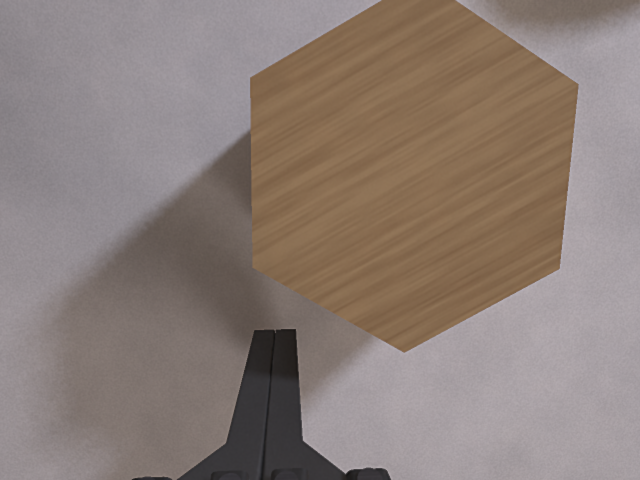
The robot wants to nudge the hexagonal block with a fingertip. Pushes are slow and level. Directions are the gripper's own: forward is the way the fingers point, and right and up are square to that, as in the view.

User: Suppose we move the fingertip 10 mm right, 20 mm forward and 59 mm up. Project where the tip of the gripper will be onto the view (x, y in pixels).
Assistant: (305, 139)

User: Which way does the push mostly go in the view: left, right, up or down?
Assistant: up

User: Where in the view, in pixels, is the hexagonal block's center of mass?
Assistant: (391, 178)

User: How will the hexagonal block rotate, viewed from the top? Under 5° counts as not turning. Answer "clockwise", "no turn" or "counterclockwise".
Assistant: clockwise

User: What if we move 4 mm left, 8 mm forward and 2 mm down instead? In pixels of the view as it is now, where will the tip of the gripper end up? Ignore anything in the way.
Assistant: (266, 342)

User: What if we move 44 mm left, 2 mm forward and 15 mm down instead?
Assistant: (139, 389)

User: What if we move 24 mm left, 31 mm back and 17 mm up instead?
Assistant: (145, 407)
